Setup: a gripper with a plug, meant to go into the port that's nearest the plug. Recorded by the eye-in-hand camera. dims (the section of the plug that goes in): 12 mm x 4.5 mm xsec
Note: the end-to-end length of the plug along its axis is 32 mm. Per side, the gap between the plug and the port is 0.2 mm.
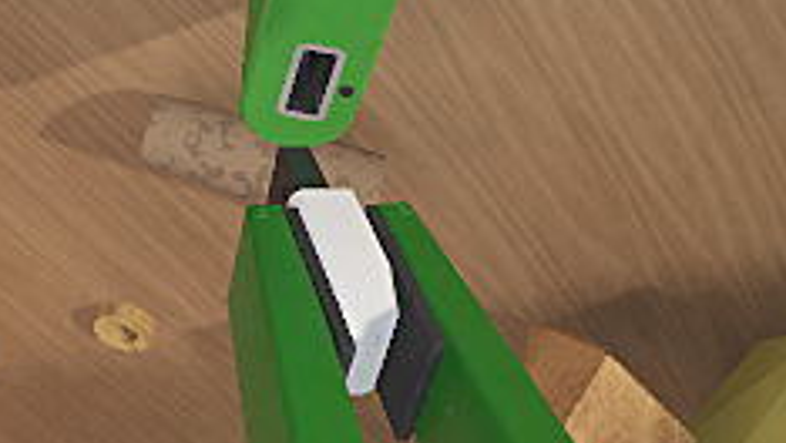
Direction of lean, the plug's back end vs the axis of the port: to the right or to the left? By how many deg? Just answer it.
18° right
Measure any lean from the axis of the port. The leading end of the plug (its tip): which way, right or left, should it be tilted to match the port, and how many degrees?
Right, 18°
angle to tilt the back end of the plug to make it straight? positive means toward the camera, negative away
-14°
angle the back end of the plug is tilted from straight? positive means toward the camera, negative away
+14°
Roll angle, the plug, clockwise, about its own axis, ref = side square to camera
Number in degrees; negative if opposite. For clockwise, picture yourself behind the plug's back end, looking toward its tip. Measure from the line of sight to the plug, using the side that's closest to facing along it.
30
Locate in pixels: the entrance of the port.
(310, 83)
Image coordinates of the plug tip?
(285, 183)
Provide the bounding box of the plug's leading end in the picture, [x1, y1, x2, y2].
[261, 145, 310, 220]
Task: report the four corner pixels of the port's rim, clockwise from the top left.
(303, 48), (338, 55), (317, 115), (284, 109)
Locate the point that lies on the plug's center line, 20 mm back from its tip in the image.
(328, 282)
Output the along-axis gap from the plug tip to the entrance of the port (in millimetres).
16.2
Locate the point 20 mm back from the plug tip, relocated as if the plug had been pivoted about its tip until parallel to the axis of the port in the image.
(275, 310)
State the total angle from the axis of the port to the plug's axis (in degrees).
22
